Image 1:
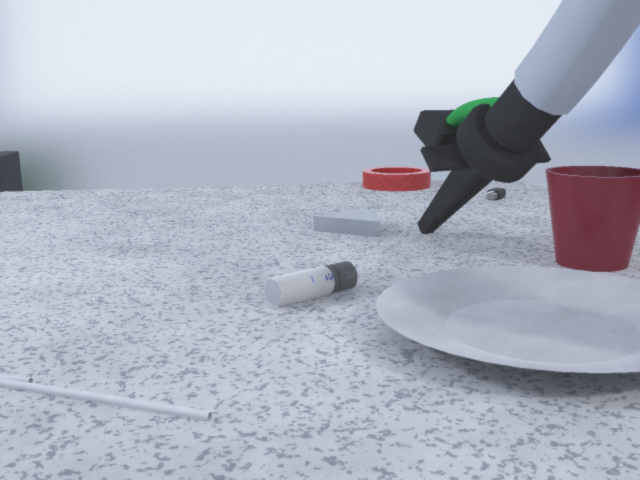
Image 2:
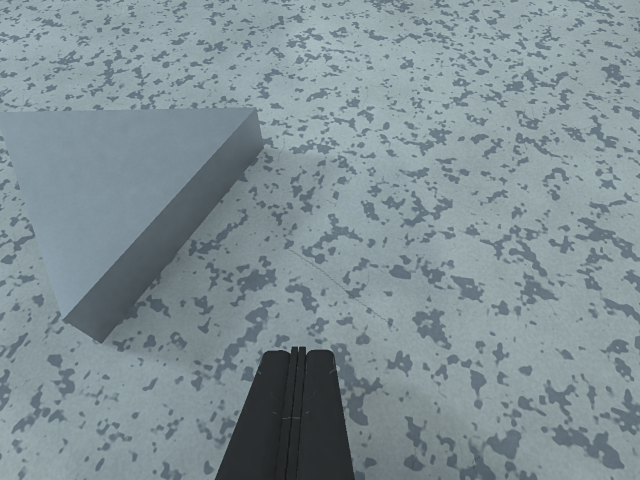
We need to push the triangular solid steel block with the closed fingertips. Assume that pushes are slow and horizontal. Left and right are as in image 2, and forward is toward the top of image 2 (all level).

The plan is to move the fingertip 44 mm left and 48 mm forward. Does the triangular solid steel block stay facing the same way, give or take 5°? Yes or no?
Yes

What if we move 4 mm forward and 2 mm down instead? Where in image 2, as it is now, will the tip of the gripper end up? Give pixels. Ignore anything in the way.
(300, 358)

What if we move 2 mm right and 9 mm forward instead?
(311, 333)

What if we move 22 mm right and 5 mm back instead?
(405, 400)

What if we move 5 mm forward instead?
(300, 350)
